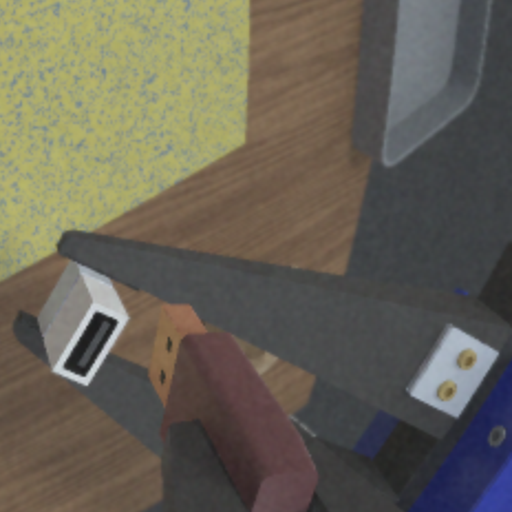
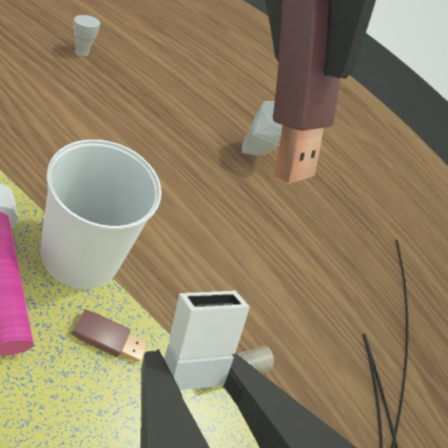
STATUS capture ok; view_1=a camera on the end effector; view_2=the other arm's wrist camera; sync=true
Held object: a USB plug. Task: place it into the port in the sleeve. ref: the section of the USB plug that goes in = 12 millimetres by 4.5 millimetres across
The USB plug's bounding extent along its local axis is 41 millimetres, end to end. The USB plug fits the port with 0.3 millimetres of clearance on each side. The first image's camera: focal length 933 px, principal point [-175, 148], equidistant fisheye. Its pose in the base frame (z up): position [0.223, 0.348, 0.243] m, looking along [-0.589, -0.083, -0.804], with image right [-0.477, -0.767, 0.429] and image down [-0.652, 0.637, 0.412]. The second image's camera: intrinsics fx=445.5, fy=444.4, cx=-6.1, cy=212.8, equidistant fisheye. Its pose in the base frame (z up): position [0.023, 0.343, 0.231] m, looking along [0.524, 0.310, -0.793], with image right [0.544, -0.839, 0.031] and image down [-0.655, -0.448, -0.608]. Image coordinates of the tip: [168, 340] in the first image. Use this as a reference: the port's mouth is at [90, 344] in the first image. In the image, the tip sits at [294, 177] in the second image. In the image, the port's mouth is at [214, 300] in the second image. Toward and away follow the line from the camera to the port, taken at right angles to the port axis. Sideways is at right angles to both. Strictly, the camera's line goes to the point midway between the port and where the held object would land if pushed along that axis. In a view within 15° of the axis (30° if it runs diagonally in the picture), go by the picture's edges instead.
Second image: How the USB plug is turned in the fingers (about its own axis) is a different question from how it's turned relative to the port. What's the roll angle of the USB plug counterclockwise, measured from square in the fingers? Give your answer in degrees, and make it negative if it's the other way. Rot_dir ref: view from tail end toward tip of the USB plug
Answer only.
0
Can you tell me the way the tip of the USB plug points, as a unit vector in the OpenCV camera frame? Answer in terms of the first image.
[0.02, -0.33, 0.94]
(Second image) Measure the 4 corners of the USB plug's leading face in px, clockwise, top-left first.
[272, 177], [299, 170], [314, 176], [289, 184]
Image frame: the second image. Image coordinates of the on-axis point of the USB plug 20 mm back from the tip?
[309, 86]
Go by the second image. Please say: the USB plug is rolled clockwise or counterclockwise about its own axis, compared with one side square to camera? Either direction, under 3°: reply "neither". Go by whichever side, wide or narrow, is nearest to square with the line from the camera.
clockwise
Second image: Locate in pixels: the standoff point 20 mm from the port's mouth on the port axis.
[233, 216]
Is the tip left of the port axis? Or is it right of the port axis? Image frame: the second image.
right
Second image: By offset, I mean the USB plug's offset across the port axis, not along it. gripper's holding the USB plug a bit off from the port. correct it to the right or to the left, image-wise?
to the left
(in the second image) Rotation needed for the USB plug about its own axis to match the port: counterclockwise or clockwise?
clockwise
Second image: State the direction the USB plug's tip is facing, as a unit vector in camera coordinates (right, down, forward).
[0.03, 0.90, 0.43]
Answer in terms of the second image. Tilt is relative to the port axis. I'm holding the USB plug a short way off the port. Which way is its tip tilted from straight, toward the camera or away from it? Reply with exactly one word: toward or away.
away
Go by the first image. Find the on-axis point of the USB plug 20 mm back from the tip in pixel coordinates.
[214, 419]
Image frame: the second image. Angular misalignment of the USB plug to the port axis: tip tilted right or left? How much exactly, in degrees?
1° left
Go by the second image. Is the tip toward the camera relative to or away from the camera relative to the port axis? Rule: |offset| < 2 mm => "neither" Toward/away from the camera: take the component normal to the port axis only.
away
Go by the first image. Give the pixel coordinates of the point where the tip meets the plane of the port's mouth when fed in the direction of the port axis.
[127, 267]
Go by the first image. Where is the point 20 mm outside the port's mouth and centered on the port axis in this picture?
[111, 400]
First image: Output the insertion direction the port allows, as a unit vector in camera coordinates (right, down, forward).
[0.09, -0.25, 0.96]
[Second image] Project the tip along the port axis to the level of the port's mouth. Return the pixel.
[267, 293]
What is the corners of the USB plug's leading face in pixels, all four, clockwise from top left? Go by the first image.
[161, 304], [190, 303], [175, 374], [147, 375]
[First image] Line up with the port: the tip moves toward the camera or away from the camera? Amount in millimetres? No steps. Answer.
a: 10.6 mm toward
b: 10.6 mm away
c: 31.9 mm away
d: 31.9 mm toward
b
